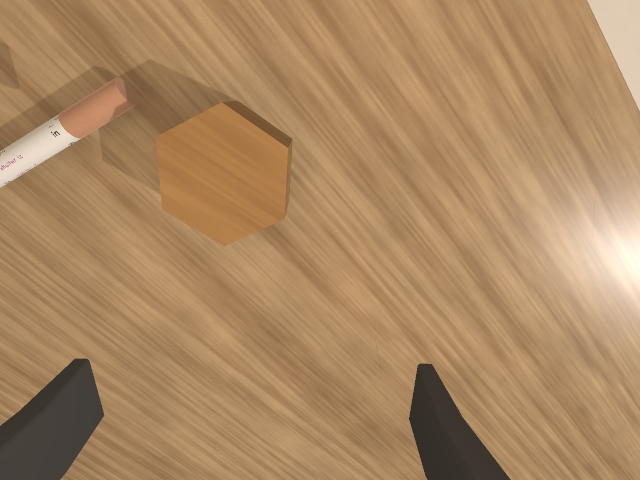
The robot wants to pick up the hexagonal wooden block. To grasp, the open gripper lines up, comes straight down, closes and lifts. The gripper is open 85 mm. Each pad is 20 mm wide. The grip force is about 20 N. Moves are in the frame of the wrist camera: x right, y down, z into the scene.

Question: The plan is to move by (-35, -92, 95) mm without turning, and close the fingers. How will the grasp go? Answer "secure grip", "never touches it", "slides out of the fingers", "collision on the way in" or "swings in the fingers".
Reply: secure grip

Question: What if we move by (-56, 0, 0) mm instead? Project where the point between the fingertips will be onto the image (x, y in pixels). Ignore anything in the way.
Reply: (47, 391)

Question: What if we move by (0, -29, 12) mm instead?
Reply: (263, 277)

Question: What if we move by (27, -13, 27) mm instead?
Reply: (347, 321)

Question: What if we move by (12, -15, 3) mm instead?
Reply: (303, 333)

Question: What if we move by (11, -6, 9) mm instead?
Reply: (298, 356)

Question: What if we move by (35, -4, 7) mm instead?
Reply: (381, 367)

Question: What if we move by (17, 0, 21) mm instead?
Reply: (318, 363)

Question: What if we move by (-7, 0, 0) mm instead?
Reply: (230, 391)
